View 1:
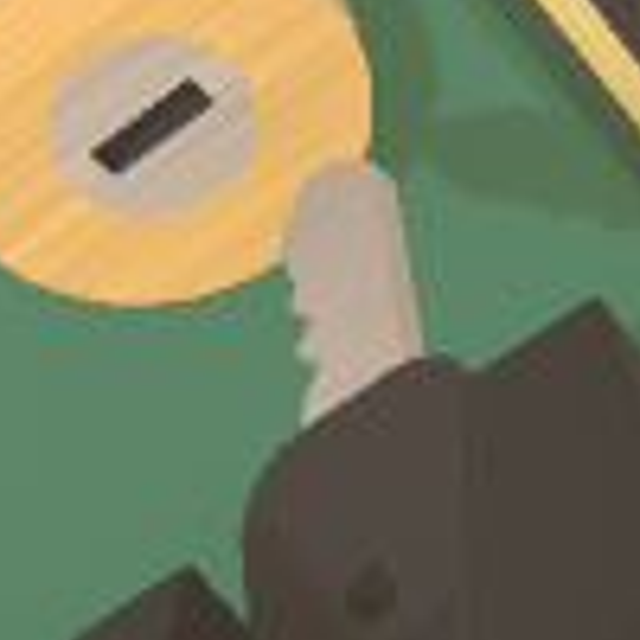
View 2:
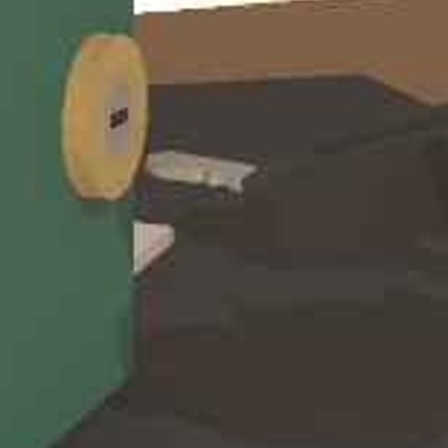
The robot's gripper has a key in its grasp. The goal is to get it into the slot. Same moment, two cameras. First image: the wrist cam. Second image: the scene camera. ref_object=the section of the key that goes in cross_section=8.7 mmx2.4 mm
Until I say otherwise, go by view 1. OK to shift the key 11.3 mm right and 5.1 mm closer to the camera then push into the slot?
Not yet. That move goes the wrong way. Tilt the key's back end 5 deg right and 4 deg closer to the camera, pivoting on its tip. Twist it 6 deg clockwise, as seen from its back end. Move the key 11.3 mm left and 5.1 mm closer to the camera. Then slide it straight in.
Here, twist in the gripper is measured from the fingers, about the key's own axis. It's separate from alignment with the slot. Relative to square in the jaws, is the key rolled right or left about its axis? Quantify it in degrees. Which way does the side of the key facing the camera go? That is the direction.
left, 6 deg
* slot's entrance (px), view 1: (151, 127)
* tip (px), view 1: (330, 178)
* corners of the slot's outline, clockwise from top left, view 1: (87, 152), (190, 76), (216, 102), (114, 177)
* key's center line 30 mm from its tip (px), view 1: (377, 508)
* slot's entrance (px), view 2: (118, 118)
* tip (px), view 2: (148, 161)
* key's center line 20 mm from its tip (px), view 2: (240, 178)
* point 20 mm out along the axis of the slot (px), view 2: (216, 128)
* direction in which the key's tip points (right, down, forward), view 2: [-0.92, -0.22, 0.32]
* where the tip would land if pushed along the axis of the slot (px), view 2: (133, 159)
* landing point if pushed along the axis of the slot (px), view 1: (322, 151)
